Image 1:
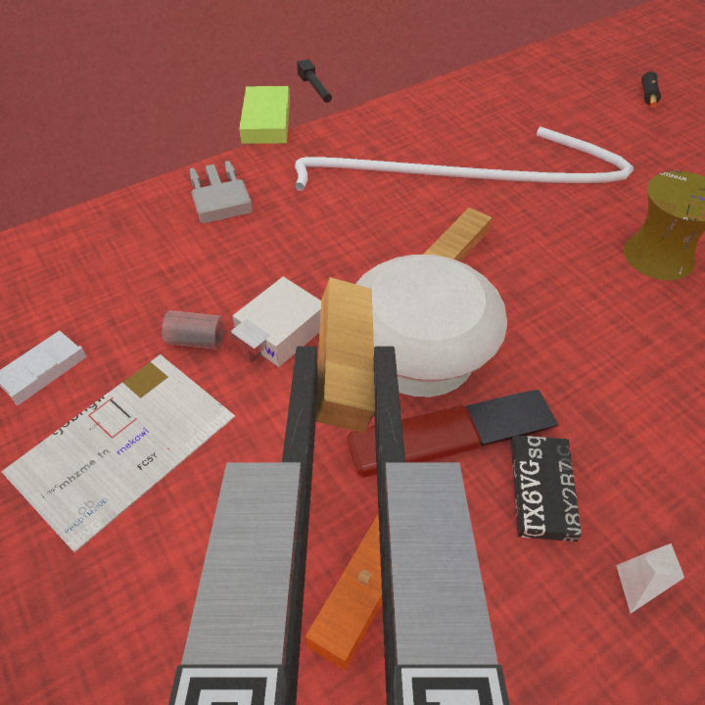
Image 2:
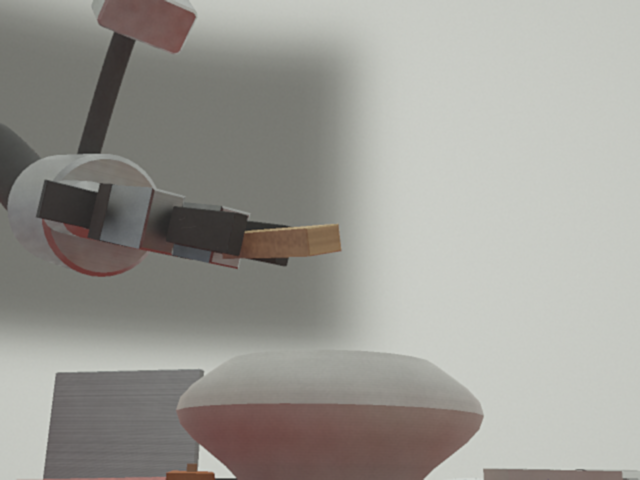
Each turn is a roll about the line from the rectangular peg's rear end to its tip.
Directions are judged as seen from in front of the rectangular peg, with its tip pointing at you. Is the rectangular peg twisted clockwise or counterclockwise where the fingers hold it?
Counterclockwise
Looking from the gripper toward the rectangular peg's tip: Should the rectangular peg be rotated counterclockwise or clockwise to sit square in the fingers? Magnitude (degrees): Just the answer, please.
Counterclockwise, 18 degrees
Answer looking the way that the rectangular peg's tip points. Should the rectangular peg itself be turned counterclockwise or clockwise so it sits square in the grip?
Counterclockwise
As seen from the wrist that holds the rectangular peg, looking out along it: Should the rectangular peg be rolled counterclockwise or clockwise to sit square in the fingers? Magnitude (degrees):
Counterclockwise, 18 degrees
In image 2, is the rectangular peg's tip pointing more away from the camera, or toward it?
Toward
